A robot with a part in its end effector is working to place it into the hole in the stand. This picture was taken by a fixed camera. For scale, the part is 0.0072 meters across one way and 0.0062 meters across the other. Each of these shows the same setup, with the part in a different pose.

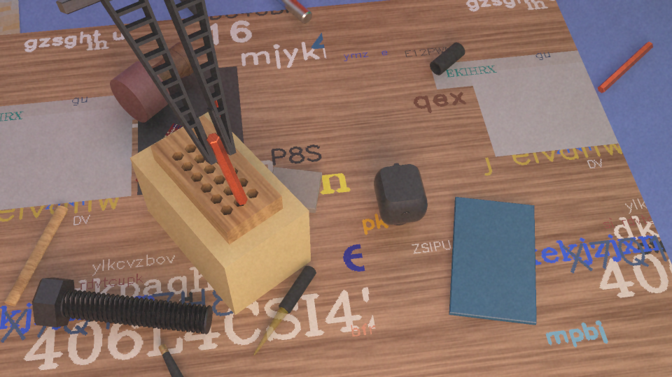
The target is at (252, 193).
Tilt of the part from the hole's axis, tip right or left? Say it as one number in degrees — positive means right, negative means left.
+7.7
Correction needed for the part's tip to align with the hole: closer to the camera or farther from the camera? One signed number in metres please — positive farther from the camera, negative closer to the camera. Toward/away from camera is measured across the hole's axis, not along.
+0.0058
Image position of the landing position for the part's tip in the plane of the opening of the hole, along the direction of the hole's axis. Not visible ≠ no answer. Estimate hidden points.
(242, 202)
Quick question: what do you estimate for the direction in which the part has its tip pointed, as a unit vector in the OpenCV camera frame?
[0.11, 0.47, 0.88]

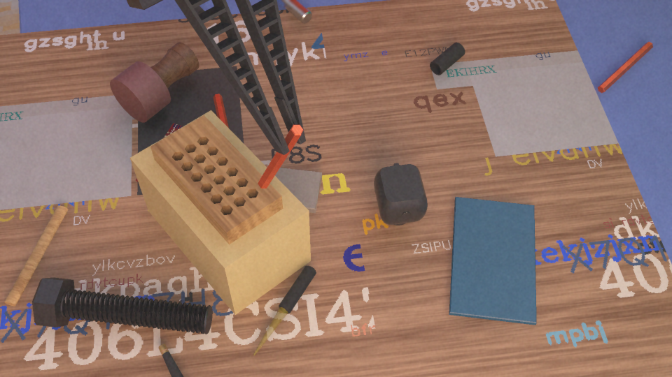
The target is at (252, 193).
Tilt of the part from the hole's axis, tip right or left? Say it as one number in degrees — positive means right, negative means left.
-16.2
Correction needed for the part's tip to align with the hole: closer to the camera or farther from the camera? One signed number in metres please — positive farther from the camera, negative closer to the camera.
+0.0072
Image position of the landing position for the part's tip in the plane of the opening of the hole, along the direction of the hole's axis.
(265, 201)
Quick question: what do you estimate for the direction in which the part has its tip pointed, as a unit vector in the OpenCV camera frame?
[-0.32, 0.38, 0.87]

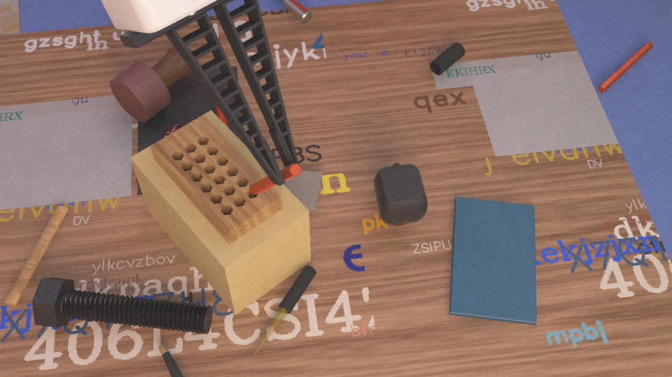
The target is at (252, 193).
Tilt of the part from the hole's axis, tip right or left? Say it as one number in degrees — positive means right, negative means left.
-18.1
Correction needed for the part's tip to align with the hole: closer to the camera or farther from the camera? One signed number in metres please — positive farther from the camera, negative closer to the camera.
+0.0032
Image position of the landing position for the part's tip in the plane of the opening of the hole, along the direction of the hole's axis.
(255, 197)
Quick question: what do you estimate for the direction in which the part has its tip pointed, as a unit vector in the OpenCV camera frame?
[-0.39, 0.15, 0.91]

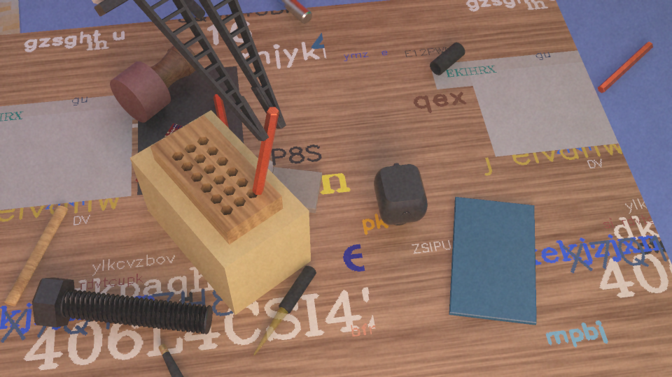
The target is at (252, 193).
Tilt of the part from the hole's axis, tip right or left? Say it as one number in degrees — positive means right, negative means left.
-11.1
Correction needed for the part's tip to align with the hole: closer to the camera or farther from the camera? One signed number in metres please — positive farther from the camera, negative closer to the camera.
-0.0006
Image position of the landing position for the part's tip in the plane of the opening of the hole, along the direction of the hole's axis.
(257, 191)
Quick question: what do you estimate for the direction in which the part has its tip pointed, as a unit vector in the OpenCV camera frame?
[-0.19, 0.60, 0.77]

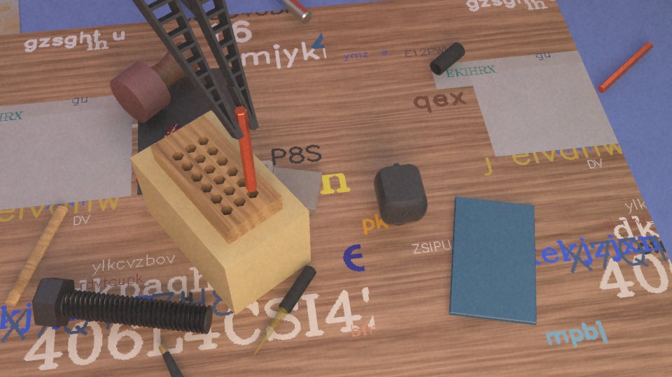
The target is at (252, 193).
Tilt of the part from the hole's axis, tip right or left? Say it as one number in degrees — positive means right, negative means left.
0.0
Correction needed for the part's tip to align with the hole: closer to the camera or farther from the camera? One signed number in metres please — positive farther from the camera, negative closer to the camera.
0.0000
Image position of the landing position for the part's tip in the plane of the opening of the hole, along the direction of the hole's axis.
(252, 193)
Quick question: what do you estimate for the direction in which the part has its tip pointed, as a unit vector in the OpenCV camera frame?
[-0.01, 0.57, 0.82]

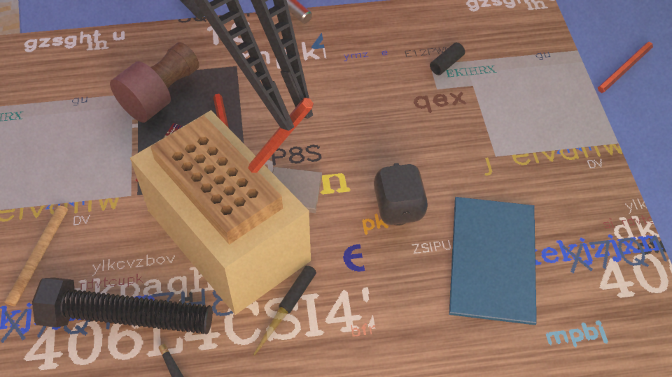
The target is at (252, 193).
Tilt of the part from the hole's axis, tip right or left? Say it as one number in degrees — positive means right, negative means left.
-26.1
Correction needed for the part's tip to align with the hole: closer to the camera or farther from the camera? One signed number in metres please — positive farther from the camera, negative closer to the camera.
+0.0037
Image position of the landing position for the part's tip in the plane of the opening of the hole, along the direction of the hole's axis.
(257, 197)
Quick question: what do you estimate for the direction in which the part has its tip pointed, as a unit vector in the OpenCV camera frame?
[-0.47, 0.44, 0.77]

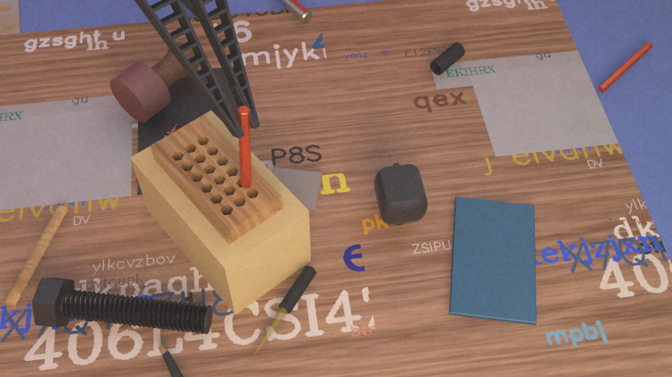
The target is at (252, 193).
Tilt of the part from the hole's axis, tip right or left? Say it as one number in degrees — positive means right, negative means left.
-3.8
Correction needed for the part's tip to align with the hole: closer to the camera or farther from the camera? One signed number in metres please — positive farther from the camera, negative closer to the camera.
-0.0067
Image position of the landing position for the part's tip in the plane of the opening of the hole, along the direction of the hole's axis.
(246, 185)
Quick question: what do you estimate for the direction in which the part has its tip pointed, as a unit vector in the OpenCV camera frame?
[-0.08, 0.55, 0.83]

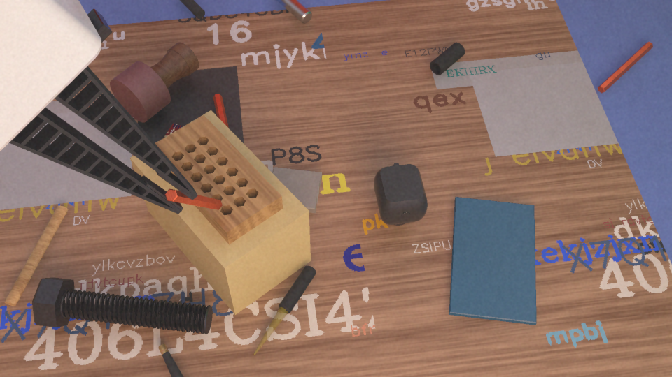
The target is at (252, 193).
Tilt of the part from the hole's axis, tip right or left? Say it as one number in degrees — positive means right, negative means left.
+16.1
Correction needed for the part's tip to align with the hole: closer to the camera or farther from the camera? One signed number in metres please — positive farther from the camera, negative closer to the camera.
+0.0092
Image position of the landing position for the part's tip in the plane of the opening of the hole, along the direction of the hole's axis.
(218, 211)
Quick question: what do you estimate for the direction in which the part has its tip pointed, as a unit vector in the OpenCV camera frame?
[0.17, 0.09, 0.98]
